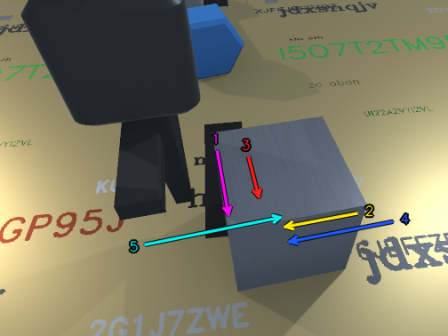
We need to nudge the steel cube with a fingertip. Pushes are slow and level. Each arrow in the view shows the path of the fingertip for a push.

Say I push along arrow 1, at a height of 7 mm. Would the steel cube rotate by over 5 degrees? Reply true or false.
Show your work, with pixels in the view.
The push goes from (217, 151) to (228, 214).
In the view, it goes mostly down.
The center of mass is at (280, 202). Projected to the push's height, it's at (279, 226).
The push's line passes left of the center of mass.
Pushing down, left of the center of mass, turns it counterclockwise.
Answer: true
